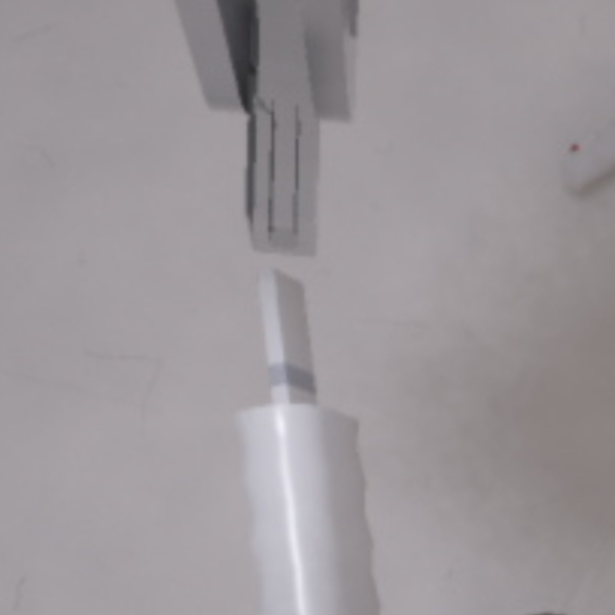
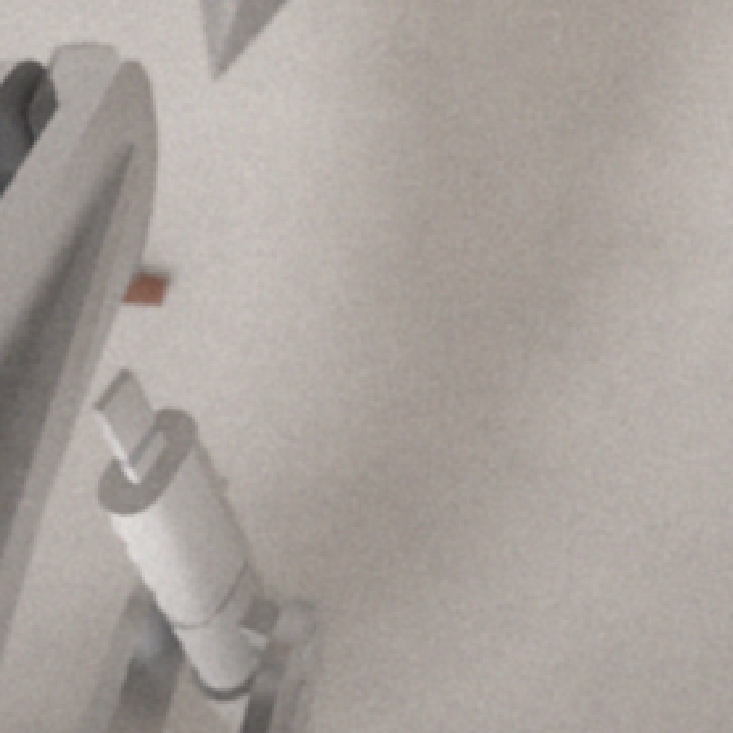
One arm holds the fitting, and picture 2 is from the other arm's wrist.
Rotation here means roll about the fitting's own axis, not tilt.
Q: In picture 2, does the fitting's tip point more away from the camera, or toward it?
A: Toward
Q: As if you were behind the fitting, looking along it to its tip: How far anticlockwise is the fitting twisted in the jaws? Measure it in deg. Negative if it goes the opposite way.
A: 7
